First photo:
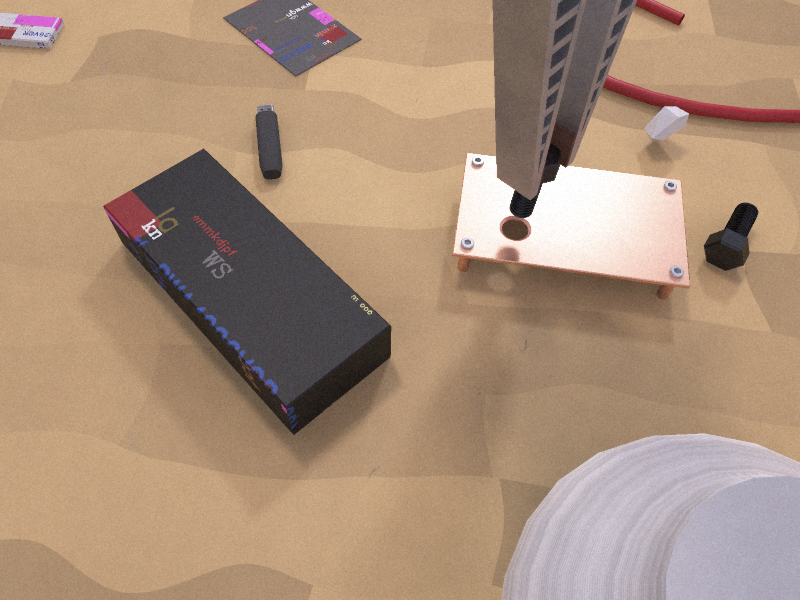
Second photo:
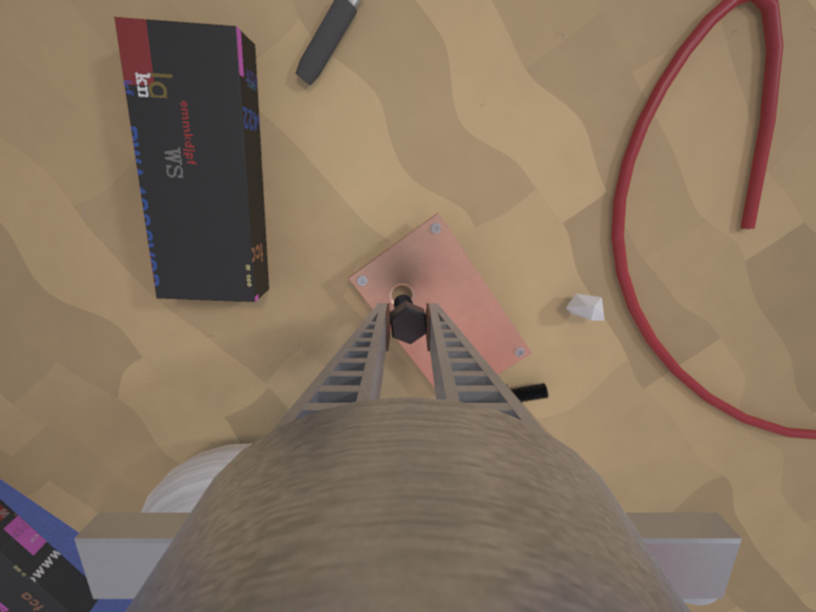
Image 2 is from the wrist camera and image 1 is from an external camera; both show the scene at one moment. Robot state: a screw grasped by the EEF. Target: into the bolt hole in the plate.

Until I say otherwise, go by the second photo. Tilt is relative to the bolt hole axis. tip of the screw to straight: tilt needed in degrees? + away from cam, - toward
+2°
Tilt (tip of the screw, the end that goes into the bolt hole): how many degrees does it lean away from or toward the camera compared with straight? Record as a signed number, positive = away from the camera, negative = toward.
-2°
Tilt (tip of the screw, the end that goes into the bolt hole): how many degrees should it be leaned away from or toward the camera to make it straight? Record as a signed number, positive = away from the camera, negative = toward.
2°
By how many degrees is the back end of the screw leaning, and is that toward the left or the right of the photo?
3°, toward the right.
